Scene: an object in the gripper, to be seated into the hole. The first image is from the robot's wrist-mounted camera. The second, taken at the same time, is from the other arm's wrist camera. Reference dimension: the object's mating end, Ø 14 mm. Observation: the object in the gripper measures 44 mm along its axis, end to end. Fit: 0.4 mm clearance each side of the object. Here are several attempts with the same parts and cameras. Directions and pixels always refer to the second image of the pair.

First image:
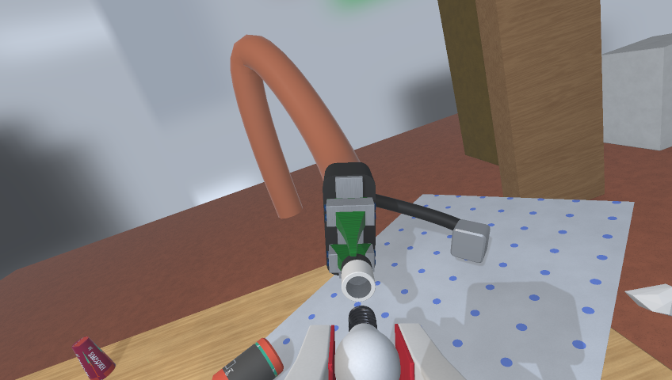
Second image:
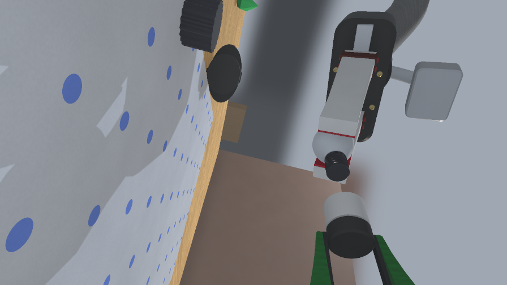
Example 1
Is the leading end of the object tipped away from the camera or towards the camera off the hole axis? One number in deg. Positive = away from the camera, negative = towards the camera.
0.0
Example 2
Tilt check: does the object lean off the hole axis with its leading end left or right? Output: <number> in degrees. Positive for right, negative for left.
0.0
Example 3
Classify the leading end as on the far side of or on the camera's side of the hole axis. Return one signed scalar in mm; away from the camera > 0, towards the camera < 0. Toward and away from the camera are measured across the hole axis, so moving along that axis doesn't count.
0.0
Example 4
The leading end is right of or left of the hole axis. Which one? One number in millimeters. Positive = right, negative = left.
0.0
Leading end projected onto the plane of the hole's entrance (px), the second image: [343, 205]

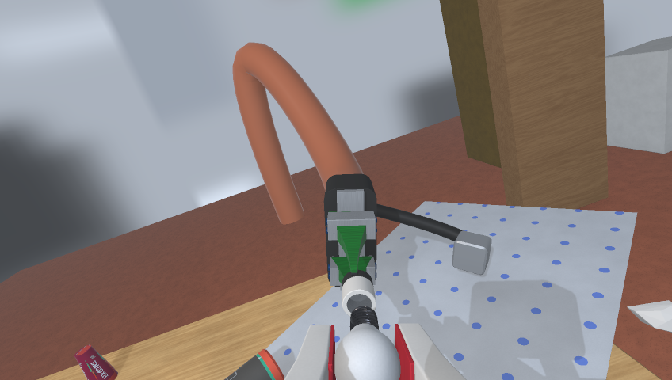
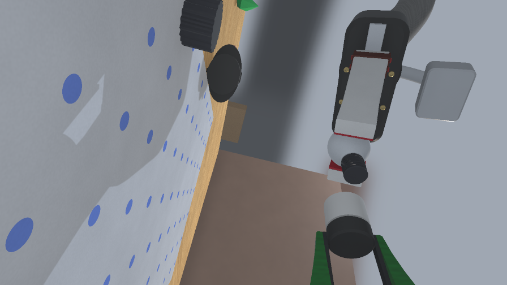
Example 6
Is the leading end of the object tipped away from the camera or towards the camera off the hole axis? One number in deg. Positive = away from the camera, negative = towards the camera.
-1.6
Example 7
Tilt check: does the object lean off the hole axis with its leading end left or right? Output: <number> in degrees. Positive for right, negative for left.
-0.3
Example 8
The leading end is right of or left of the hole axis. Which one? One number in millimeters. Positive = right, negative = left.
9.5
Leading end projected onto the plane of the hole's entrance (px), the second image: [363, 205]
